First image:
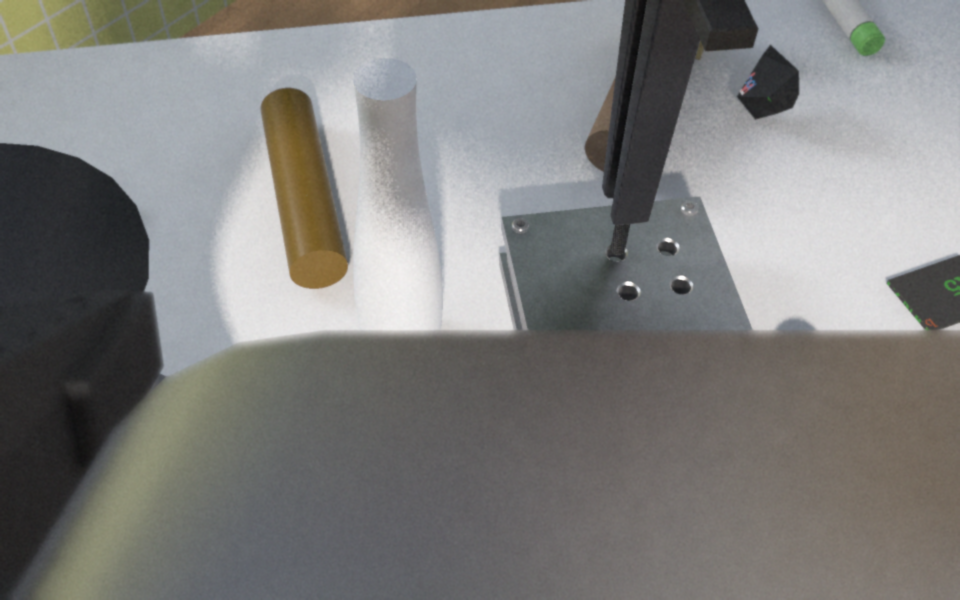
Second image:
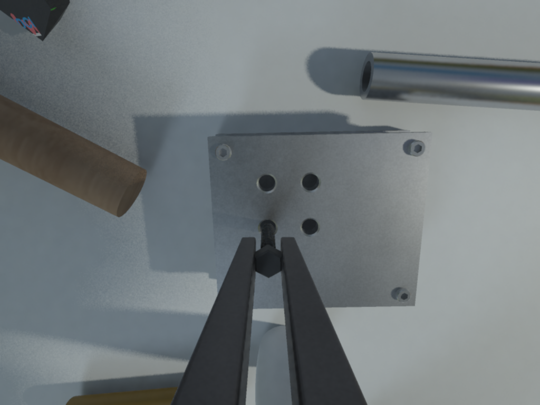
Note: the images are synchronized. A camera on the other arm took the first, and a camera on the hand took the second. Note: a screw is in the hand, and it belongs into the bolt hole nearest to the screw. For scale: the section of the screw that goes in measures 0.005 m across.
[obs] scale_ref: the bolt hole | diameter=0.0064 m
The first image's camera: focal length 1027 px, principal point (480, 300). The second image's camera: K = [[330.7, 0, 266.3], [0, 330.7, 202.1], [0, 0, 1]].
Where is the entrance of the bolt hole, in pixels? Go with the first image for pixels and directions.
(616, 252)

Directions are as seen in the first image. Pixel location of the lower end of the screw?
(617, 249)

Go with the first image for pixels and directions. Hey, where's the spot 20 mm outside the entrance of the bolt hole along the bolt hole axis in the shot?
(624, 211)

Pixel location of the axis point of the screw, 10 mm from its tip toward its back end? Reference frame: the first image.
(621, 229)

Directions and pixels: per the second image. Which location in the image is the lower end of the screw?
(267, 229)

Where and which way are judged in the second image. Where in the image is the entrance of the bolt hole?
(267, 228)

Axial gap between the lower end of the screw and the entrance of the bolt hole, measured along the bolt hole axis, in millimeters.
1.6 mm

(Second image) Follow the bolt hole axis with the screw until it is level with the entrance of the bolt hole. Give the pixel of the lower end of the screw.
(267, 227)

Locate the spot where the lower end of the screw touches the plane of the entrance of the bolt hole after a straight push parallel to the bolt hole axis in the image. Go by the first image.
(617, 252)
